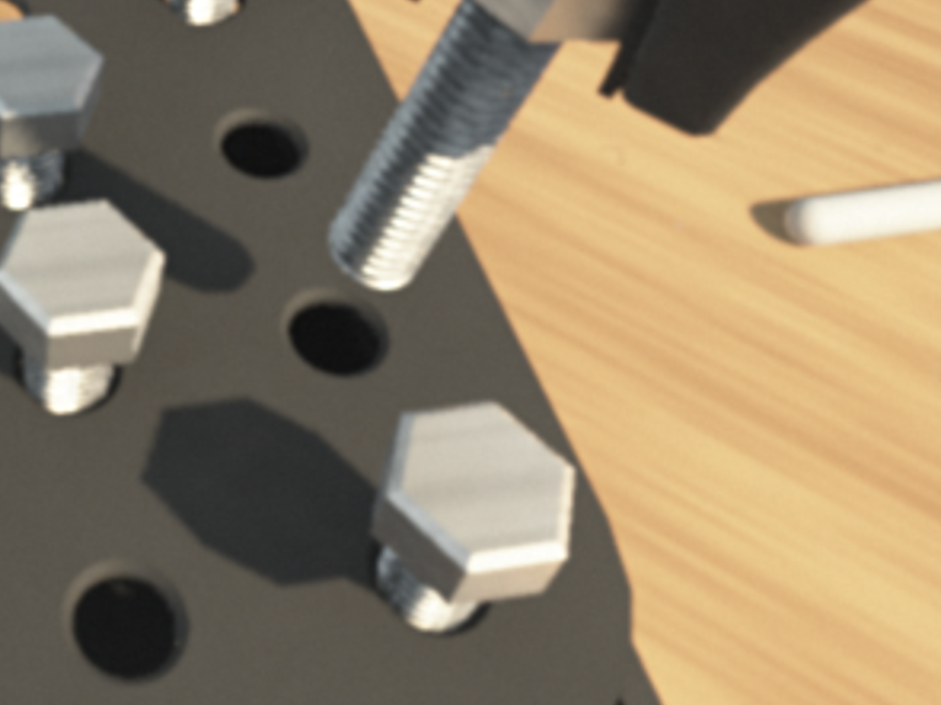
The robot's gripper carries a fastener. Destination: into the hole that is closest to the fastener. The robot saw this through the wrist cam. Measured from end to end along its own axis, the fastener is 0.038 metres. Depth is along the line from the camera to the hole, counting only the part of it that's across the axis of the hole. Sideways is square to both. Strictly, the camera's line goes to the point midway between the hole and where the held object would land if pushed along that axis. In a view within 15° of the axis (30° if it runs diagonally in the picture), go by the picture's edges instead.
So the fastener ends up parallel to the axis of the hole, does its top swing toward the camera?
yes
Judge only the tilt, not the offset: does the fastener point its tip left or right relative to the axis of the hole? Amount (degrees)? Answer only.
8° left
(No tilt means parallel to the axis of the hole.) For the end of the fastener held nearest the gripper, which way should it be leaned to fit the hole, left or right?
left
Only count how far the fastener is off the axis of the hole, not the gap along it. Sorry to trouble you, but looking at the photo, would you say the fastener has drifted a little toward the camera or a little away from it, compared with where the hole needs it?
away
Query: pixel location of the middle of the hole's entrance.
[335, 331]
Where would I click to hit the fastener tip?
[369, 252]
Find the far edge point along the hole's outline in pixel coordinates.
[347, 297]
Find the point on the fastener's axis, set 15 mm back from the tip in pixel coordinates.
[440, 137]
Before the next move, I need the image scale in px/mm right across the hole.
11.4
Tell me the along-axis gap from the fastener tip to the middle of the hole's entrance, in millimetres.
11.6
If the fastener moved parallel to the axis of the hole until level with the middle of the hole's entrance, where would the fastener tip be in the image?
[343, 328]
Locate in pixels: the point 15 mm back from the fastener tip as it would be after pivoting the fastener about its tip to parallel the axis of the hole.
[410, 137]
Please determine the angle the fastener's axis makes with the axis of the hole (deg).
9
